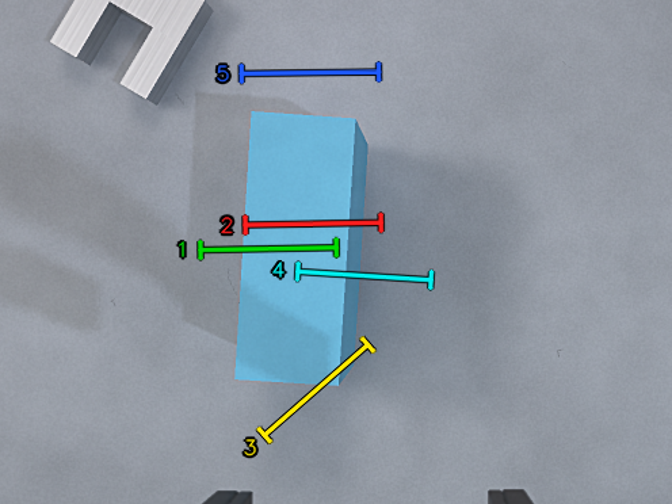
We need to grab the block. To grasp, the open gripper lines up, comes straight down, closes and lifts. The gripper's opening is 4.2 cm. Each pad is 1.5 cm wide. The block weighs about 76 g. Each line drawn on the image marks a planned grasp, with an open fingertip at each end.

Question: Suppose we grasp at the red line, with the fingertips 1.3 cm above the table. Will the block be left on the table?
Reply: No
